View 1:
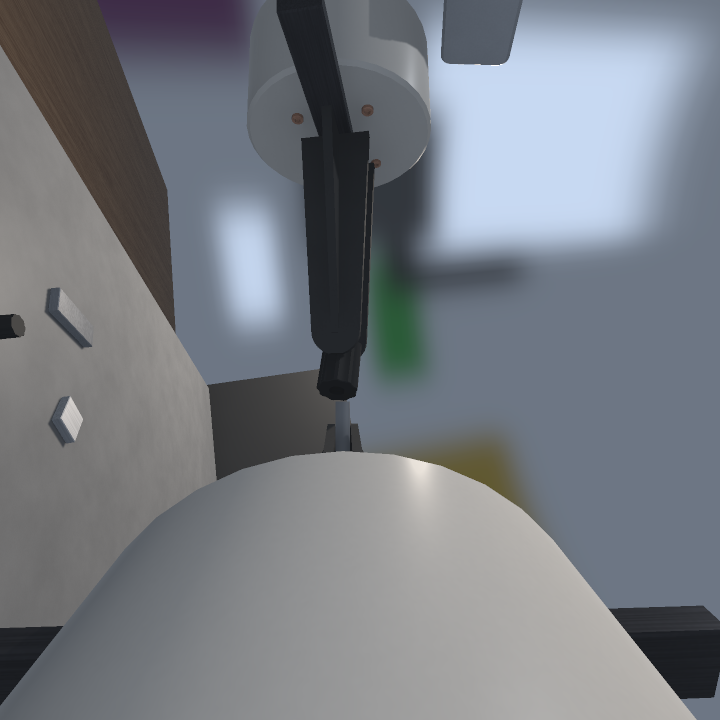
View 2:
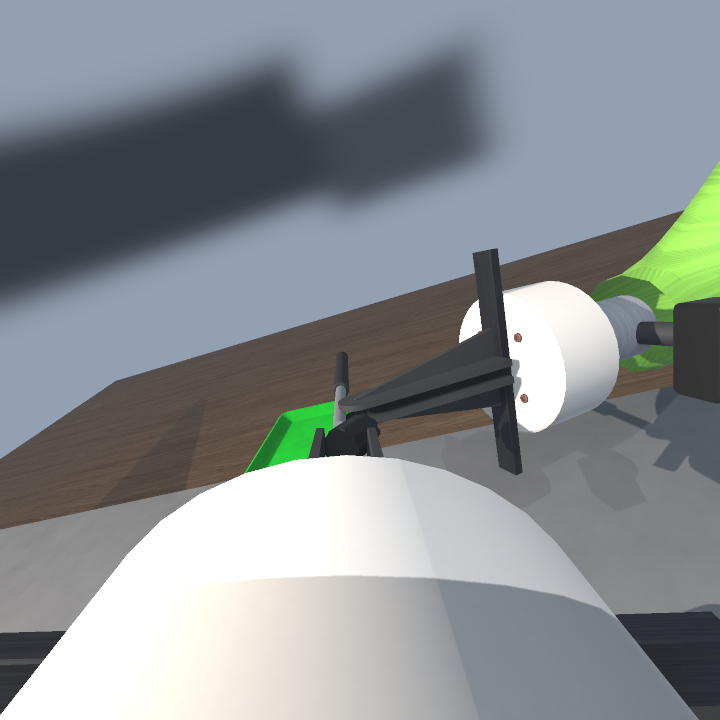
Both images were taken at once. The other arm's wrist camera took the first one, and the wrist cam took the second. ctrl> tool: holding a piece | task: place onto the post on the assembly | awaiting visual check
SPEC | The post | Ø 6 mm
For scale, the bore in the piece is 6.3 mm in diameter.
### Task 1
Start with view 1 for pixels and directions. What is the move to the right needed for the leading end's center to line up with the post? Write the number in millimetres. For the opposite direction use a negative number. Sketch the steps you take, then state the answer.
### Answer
Leading end at (336, 390), post at (342, 401)
Gap along the axis ≈ 3.6 mm
Pushed straight on, it lands at (337, 400)
Its miss has a component of 5.6 px to the left
Scale that way ≈ 2.51 px/mm
Offset = 5.6 / 2.51 = 2.2 mm
Answer: 2.2
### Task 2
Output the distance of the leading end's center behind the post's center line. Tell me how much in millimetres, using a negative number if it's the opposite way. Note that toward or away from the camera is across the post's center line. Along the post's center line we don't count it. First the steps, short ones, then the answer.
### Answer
View 1: leading end at (336, 390), post at (342, 401)
View 2: leading end at (363, 430), post at (339, 427)
Let g be the gap along the axis, d the offset away from view 1's camera, and s the offset to the right in view 1
s ≈ -2.2 mm
In view 1 it looks 4.3 mm out along the axis: 1.0 g - 0.07 d = 4.3
In view 2 it looks 10.7 mm across the axis (right is positive): -0.97 d - 0.23 s = 10.7
Solving: g = 3.6 mm, d = -10.5 mm
Answer: -10.5
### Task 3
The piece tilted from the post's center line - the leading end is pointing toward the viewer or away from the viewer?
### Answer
toward
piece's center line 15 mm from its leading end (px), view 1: (340, 359)
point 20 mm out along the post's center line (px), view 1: (342, 354)
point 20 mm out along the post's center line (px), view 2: (338, 445)
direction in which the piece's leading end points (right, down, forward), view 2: [0.42, -0.15, 0.90]
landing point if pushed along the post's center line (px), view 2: (363, 427)
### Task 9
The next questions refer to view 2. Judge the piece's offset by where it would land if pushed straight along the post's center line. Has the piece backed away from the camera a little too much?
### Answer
Yes
